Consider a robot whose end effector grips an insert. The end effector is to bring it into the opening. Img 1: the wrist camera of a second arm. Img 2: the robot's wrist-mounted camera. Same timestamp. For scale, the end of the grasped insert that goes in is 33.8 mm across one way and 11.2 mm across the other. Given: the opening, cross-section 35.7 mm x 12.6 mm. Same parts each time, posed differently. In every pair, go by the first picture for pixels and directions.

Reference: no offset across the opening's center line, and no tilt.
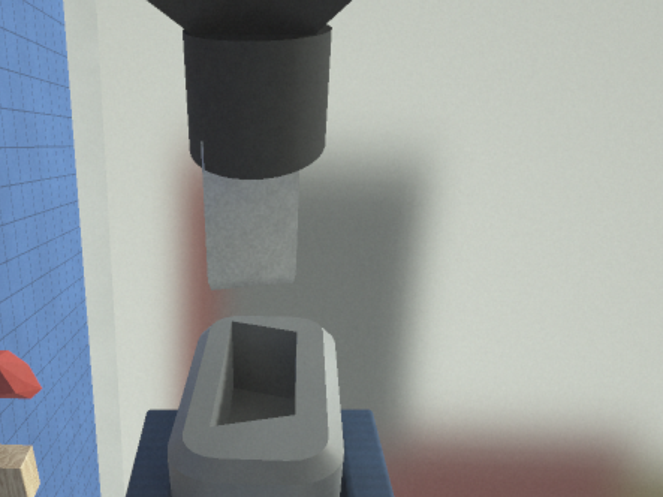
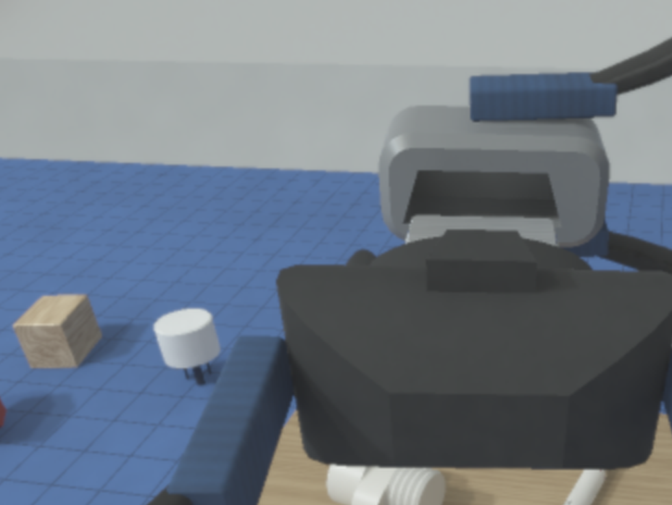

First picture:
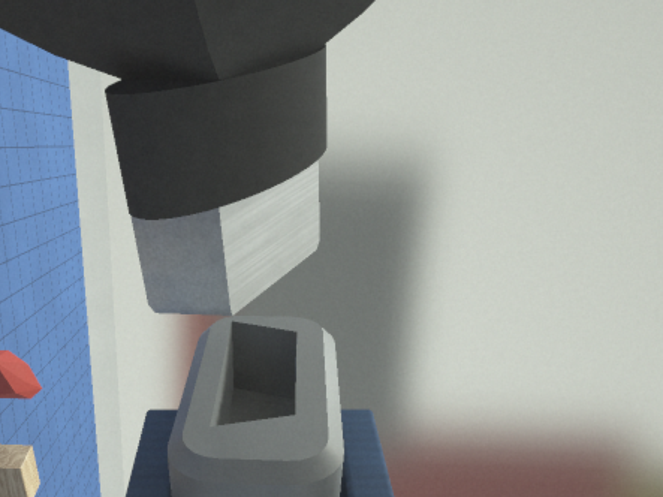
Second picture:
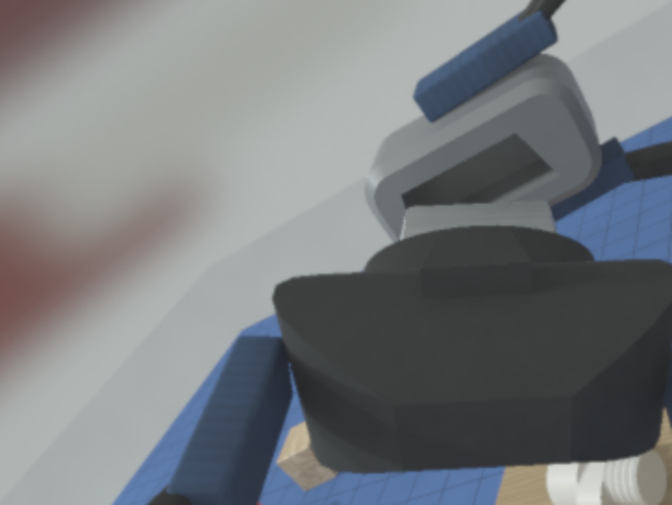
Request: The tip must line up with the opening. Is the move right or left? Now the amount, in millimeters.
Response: right, 1.7 mm
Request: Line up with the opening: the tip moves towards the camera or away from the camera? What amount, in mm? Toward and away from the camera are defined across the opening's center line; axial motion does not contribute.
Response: away, 1.3 mm
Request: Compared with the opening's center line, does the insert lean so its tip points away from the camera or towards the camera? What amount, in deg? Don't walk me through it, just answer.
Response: away, 1°
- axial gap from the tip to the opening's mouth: 16.9 mm

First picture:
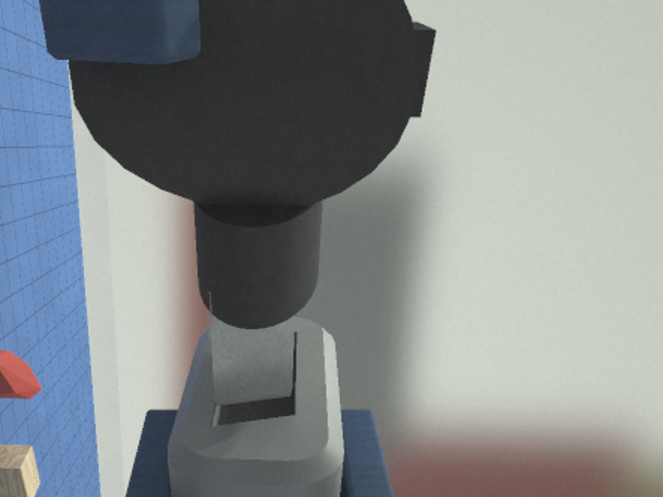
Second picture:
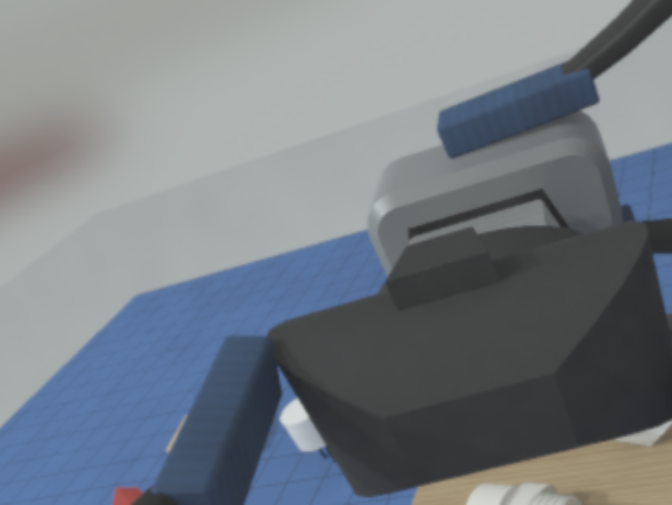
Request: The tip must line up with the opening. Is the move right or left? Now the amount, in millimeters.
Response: left, 0.1 mm
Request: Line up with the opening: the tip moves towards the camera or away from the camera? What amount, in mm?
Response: 0.0 mm
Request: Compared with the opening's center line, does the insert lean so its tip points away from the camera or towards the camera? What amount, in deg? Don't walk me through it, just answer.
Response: 0°
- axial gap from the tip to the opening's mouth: 2.6 mm
